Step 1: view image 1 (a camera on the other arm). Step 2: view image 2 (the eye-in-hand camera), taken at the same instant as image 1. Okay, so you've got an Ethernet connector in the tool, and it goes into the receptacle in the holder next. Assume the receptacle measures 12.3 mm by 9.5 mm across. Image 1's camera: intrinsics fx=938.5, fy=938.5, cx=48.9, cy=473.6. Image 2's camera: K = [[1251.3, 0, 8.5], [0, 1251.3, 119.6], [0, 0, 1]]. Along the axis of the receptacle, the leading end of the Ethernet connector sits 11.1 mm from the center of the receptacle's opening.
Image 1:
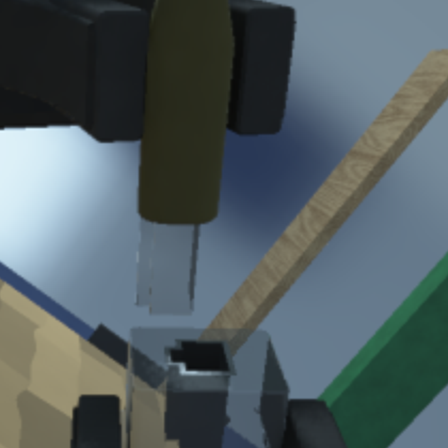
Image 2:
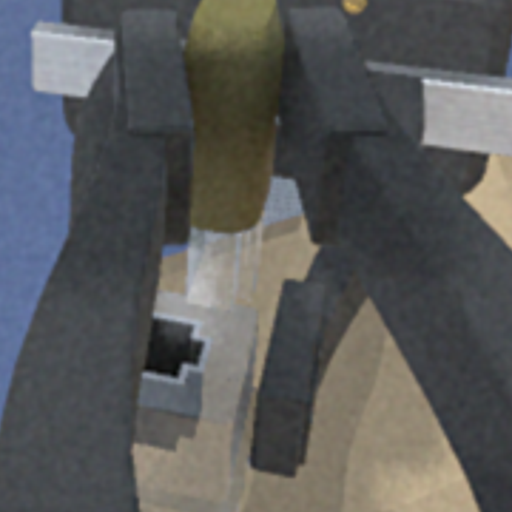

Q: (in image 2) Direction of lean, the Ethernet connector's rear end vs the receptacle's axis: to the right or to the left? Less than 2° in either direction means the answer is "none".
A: none
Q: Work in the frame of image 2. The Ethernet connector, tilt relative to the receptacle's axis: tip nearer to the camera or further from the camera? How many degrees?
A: 0°
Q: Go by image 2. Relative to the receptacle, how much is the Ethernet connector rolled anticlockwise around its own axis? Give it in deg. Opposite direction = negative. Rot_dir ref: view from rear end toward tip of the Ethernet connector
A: -2
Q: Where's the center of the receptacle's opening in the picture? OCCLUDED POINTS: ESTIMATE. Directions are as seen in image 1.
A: (204, 356)
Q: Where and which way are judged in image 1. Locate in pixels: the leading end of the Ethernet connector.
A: (169, 302)
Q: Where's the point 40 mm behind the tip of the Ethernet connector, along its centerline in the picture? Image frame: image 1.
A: (189, 31)
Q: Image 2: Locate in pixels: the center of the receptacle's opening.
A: (163, 346)
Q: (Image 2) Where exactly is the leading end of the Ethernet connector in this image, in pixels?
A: (217, 282)
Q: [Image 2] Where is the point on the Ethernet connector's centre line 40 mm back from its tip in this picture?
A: (233, 41)
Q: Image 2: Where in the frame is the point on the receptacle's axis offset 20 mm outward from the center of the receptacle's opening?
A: (167, 240)
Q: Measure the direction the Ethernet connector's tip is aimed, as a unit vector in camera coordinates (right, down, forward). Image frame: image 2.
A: [0.04, 0.85, 0.53]
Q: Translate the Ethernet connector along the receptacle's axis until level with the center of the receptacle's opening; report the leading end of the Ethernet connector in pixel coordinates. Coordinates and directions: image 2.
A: (213, 339)
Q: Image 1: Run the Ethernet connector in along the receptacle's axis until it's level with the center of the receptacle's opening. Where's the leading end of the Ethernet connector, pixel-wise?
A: (165, 364)
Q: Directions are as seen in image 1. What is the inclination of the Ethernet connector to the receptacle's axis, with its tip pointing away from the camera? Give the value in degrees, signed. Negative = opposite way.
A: 0
